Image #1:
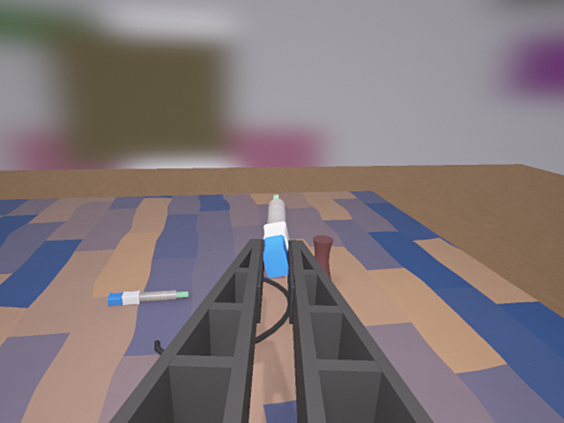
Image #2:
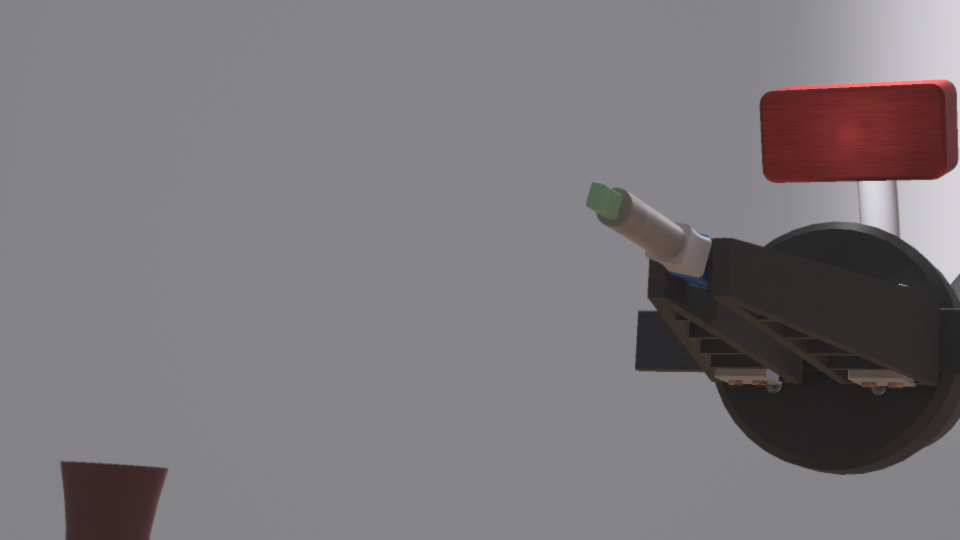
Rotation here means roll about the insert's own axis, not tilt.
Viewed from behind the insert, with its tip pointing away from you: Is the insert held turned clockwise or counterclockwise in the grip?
Counterclockwise
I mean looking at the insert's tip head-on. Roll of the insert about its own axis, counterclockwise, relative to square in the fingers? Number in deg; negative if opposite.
-13
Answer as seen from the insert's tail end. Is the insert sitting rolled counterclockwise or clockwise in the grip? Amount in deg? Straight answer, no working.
Counterclockwise, 13°
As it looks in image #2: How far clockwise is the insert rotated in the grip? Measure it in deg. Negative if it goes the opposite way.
13
